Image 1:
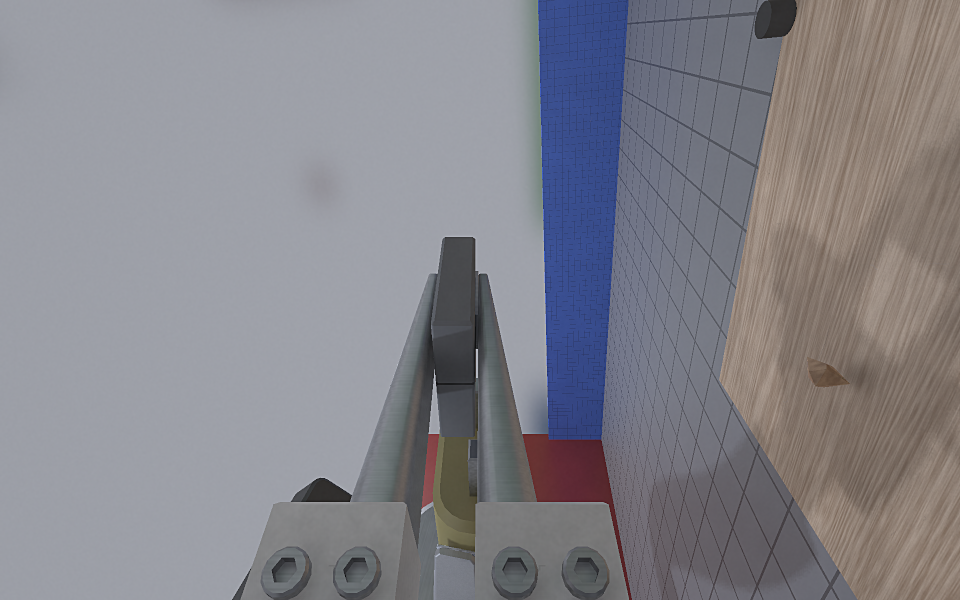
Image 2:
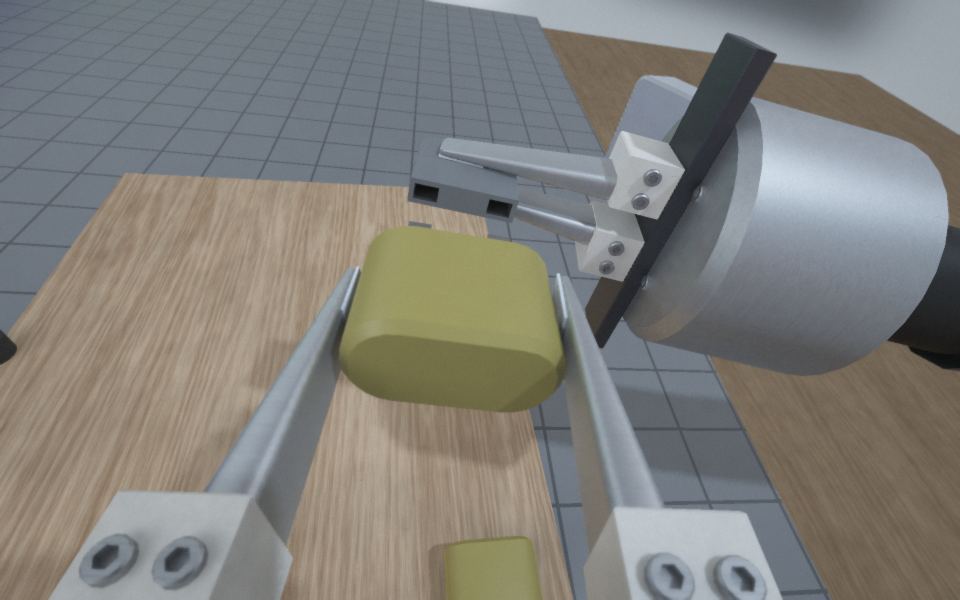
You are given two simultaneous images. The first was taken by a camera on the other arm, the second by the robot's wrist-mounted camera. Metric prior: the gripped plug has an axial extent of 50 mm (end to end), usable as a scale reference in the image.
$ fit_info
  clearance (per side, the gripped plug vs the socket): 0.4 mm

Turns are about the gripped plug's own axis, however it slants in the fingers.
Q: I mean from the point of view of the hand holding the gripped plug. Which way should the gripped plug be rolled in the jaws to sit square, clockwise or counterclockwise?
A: counterclockwise

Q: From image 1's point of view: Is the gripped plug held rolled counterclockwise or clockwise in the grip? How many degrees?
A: 10.3 degrees counterclockwise

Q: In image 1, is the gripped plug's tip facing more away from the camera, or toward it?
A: toward
